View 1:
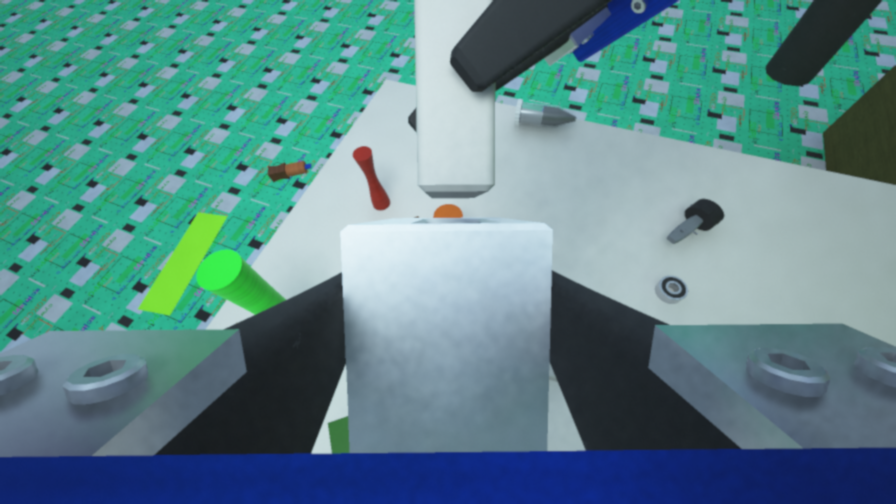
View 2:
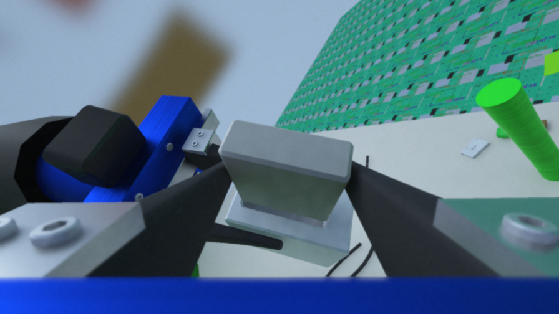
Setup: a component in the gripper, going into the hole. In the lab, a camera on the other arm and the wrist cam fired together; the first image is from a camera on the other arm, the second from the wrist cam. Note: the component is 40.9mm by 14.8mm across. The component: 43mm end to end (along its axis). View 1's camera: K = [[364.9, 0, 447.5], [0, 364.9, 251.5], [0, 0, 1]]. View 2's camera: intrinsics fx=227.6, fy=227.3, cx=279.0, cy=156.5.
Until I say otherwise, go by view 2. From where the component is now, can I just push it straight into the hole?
Yes. It's lined up and straight, so push it straight in.
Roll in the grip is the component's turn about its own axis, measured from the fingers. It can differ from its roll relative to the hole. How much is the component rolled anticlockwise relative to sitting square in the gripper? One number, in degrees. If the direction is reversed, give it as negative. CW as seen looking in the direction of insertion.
-15
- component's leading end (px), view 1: [454, 195]
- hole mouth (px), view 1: [454, 220]
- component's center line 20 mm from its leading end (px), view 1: [453, 109]
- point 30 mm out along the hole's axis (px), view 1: [453, 91]
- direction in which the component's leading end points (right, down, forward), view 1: [0.01, 0.99, 0.11]
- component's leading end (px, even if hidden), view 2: [286, 196]
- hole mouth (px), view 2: [286, 201]
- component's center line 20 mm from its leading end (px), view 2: [285, 178]
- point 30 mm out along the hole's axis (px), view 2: [285, 173]
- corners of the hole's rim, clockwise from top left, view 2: [251, 177], [330, 196], [325, 227], [240, 205]
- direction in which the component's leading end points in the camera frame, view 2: [0.03, 0.52, 0.86]
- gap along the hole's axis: 6 mm
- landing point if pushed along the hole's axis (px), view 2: [286, 201]
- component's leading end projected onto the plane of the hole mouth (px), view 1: [454, 220]
